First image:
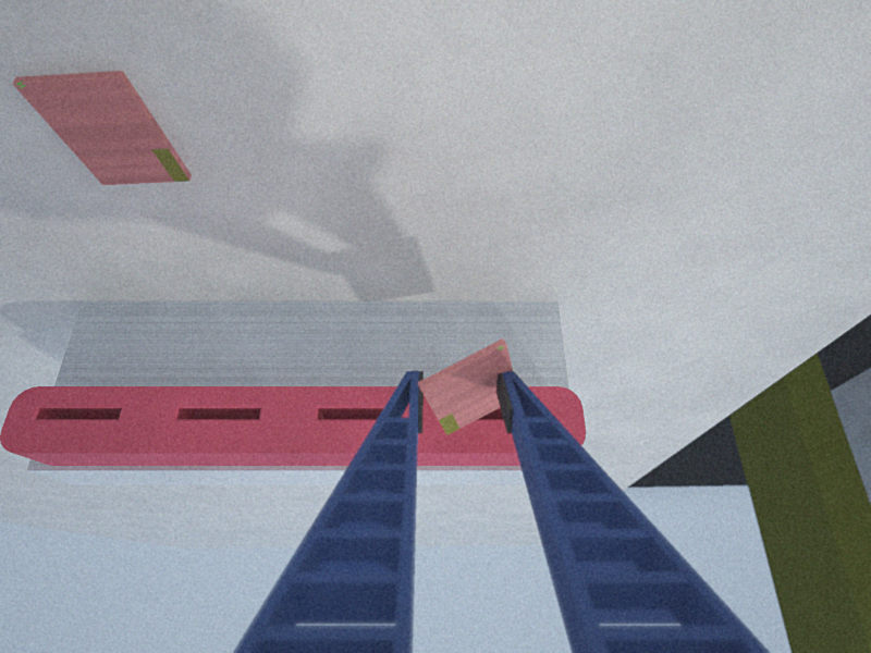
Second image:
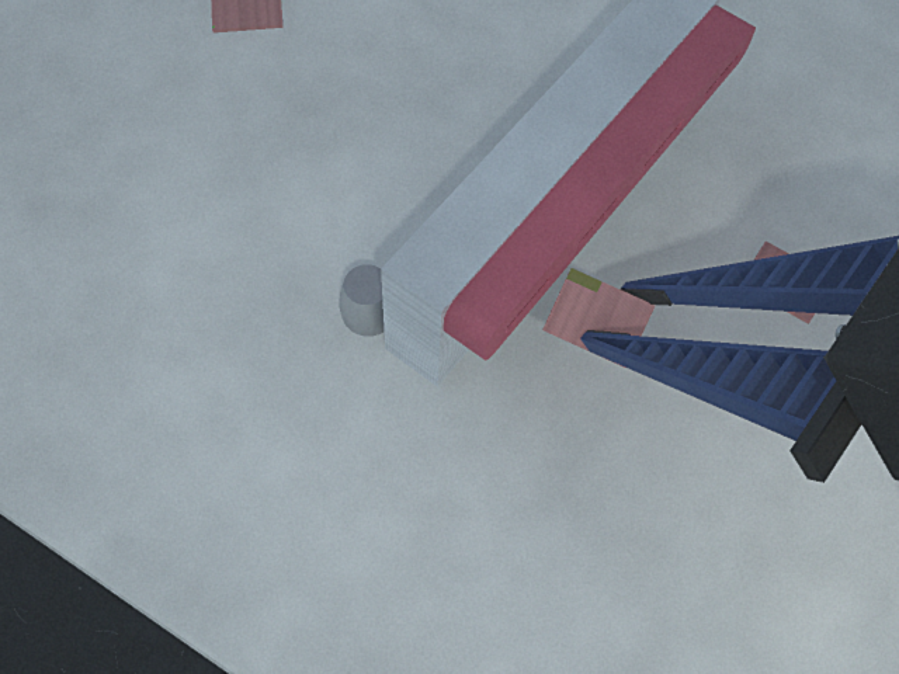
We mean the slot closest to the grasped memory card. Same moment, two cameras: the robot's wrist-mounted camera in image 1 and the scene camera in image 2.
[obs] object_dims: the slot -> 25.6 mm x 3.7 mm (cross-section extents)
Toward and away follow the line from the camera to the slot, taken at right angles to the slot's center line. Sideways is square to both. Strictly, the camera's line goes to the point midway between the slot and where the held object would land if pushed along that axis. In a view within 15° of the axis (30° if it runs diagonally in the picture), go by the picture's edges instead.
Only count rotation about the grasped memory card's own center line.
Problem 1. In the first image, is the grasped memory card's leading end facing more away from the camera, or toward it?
away
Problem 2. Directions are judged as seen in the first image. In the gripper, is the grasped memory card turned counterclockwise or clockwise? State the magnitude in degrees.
counterclockwise, 24.1 degrees
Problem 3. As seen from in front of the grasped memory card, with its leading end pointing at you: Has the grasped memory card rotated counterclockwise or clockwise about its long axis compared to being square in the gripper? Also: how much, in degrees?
clockwise, 24.1 degrees
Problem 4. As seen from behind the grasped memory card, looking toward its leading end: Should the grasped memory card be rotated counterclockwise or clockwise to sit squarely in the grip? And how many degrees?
clockwise, 24.1 degrees
